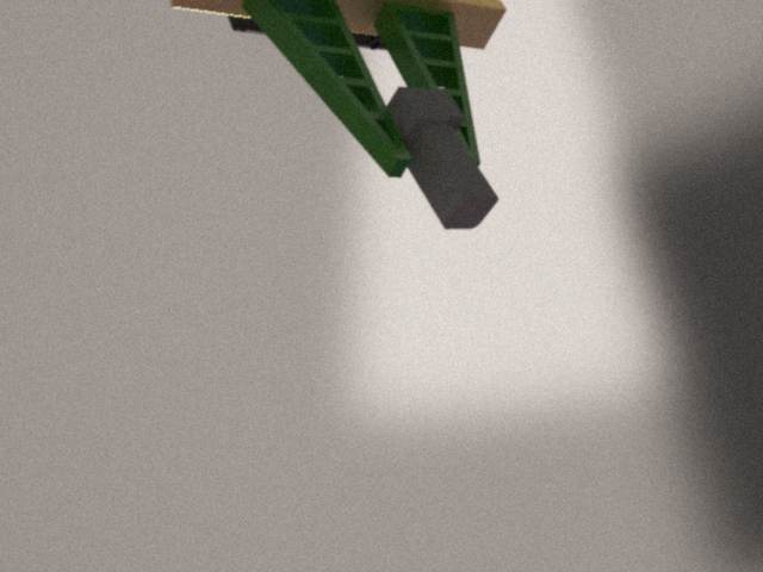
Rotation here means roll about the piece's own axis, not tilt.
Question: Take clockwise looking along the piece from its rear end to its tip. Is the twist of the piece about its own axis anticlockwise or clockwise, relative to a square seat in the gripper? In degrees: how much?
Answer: 5 degrees anticlockwise
